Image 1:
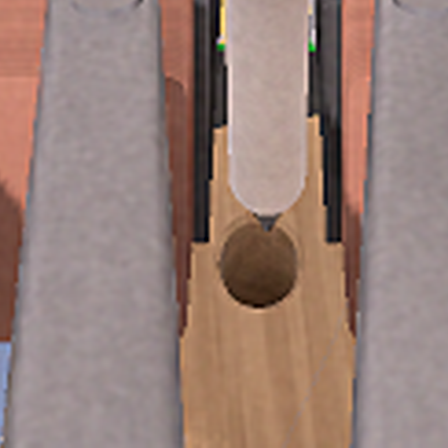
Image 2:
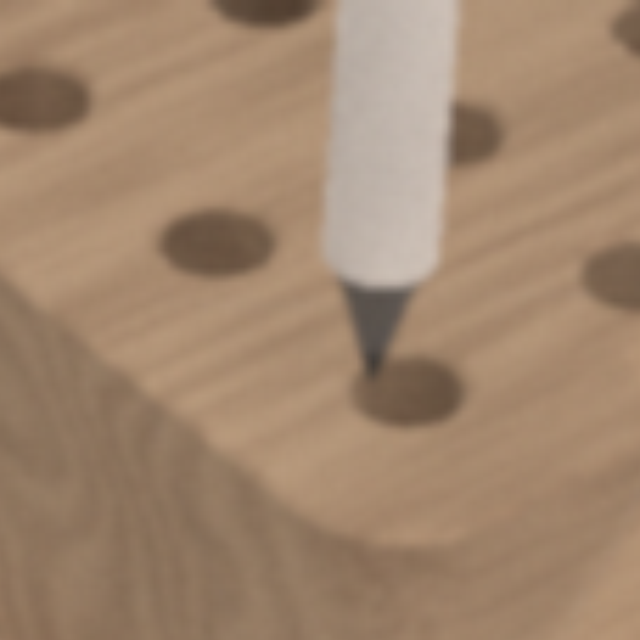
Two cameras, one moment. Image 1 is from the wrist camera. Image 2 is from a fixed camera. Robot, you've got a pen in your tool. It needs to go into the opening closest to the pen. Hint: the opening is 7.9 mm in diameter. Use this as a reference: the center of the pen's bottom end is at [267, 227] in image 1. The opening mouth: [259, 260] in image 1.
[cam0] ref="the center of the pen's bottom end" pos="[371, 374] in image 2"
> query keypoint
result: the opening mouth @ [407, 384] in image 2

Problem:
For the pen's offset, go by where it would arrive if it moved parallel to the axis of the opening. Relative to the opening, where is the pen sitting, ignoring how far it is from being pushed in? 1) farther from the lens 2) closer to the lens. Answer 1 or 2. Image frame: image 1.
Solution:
1
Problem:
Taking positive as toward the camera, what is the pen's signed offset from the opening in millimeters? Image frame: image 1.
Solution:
-2 mm
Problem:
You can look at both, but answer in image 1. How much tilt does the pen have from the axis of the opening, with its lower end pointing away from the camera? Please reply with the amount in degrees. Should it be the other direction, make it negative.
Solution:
+4
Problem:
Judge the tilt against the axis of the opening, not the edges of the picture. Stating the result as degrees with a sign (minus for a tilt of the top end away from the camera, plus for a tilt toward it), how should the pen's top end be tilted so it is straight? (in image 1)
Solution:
-4°
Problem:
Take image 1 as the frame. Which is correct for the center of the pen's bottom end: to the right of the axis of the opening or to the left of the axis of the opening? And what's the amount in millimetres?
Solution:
1 mm right
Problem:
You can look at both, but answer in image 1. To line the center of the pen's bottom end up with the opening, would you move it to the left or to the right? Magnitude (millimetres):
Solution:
1 mm left
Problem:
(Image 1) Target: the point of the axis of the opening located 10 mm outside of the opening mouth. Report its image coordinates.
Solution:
[258, 195]
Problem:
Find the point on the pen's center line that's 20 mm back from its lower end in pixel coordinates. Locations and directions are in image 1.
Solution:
[267, 109]
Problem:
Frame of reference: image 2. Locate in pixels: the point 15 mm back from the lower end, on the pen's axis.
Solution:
[385, 183]
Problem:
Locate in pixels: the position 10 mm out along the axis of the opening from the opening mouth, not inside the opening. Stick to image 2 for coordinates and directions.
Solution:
[408, 262]
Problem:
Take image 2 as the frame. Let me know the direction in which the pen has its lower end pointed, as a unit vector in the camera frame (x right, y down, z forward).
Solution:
[-0.12, 0.69, 0.71]
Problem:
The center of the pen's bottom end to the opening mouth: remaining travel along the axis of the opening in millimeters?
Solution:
1 mm
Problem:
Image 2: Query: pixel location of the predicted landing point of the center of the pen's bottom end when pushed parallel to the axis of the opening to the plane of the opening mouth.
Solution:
[371, 389]
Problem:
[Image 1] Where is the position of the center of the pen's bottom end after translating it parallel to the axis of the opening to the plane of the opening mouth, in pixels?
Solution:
[267, 235]
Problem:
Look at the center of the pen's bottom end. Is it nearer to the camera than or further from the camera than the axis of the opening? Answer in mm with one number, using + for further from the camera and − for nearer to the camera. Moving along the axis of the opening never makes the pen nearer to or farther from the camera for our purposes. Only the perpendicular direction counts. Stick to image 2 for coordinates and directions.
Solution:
-1
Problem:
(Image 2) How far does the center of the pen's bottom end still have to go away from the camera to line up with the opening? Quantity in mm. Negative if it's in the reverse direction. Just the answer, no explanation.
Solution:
+1
